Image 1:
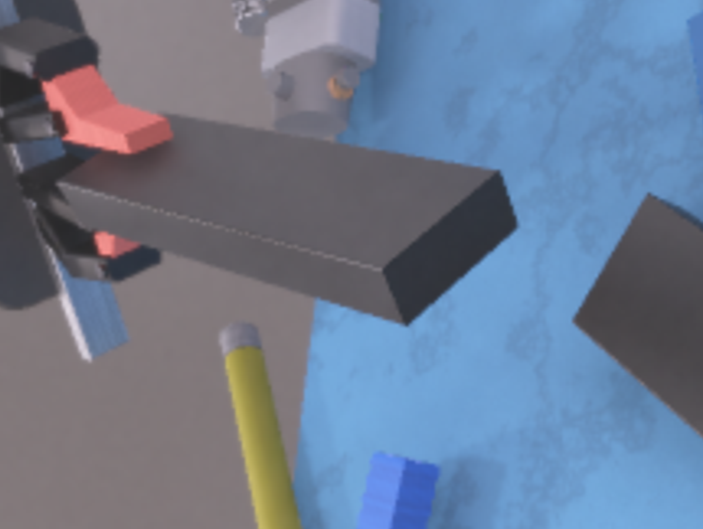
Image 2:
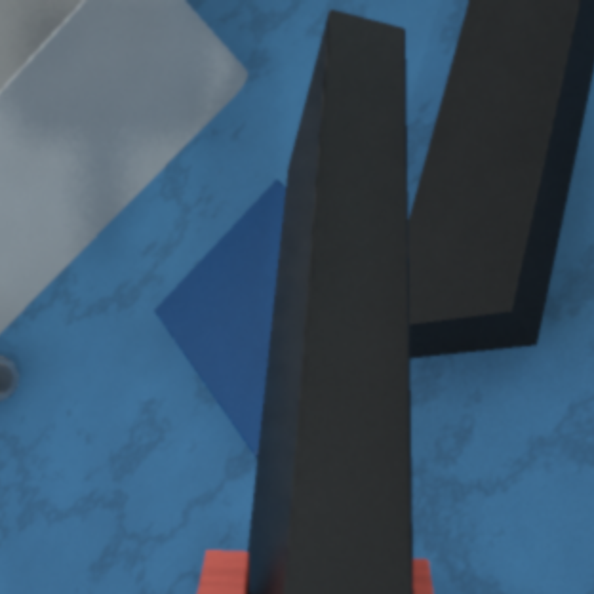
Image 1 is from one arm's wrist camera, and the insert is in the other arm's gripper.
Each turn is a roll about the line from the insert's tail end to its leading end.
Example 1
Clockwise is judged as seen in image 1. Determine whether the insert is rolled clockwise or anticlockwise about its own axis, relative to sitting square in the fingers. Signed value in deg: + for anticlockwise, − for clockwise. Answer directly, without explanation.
11.3
